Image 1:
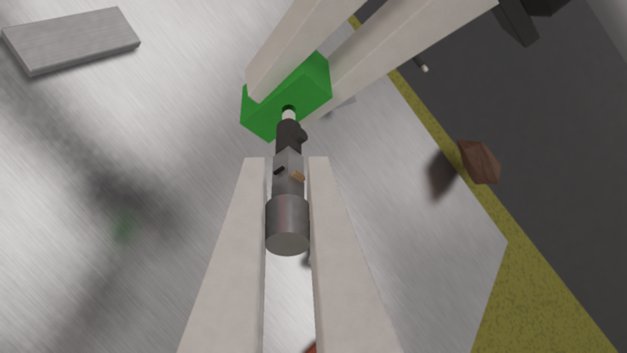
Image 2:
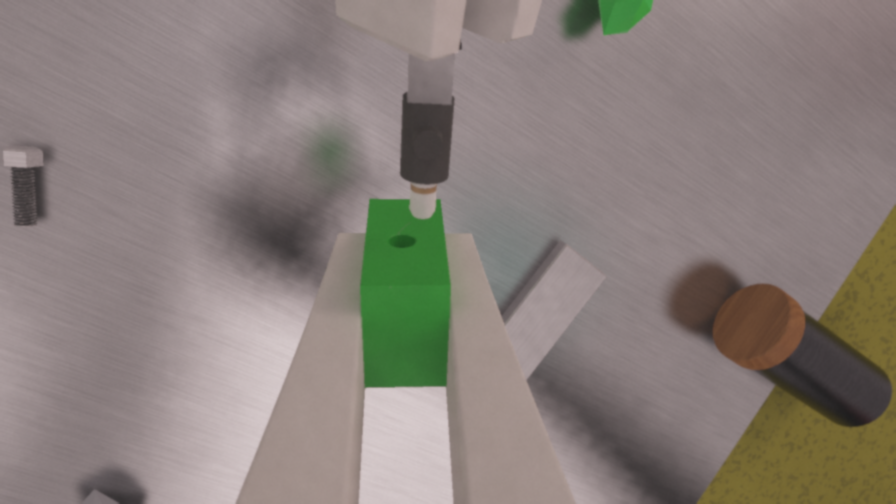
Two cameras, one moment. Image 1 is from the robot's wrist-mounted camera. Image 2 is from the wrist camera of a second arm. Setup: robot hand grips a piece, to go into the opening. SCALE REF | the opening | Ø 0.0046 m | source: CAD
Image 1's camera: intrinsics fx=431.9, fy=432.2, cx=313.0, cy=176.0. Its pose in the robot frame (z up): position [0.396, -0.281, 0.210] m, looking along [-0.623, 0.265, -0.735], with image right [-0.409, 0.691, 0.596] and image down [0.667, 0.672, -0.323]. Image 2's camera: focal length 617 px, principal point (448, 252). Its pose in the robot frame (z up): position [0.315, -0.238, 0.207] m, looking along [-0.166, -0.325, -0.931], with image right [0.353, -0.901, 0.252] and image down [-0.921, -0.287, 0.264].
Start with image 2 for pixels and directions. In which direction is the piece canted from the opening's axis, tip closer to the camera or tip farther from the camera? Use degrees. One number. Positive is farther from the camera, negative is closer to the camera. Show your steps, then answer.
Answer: Tip at (422, 214)
20 mm back along its center line: (429, 88)
If it were straight, that would be at (424, 88)
The difference has a component of 0.1 px closer to the camera
At about 2.0 px/mm, that's 0.1 / 2.0 = 0.0 mm
Its rear end leans asin(0.0 / 20) = 0° that way
Answer: 0

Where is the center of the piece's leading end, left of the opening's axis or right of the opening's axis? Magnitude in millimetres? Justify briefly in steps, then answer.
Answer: Tip at (422, 214), opening at (402, 240)
Gap along the axis ≈ 6.4 mm
Pushed straight in, it lands at (421, 249)
Its miss has a component of 19.5 px right
Scale that way ≈ 6.06 px/mm
Offset = 19.5 / 6.06 = 3.2 mm
Answer: 3.2 mm right

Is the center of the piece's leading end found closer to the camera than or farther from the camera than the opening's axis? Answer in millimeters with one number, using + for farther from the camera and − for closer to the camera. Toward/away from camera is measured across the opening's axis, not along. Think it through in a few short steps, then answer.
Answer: Image 2: tip at (422, 214), opening at (402, 240)
Image 1: tip at (288, 113), opening at (288, 110)
Let g be the gap along the axis, d the offset away from image 2's camera, and s the offset to the right in image 2
s ≈ 3.2 mm
In image 2 it looks 4.1 mm out along the axis: 0.87 g + 0.49 d - 0.01 s = 4.1
In image 1 it looks 0.0 mm across the axis (right is positive): -0.74 d - 0.68 s = 0.0
Solving: g = 6.4 mm, d = -2.9 mm
Answer: -2.9

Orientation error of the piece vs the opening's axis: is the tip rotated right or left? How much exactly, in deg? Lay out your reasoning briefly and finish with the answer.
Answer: Tip at (422, 214)
20 mm back along its center line: (429, 88)
If it were straight, that would be at (424, 88)
The difference has a component of 5.2 px right
At about 7.07 px/mm, that's 5.2 / 7.07 = 0.7 mm
Its rear end leans asin(0.7 / 20) = 2° that way, so its tip points left
Answer: 2° left
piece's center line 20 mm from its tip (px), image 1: (288, 159)
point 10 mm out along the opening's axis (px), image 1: (289, 131)
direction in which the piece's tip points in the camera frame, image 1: [-0.03, -0.75, 0.66]
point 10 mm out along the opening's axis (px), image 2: (401, 185)
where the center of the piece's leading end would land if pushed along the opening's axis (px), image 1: (288, 99)
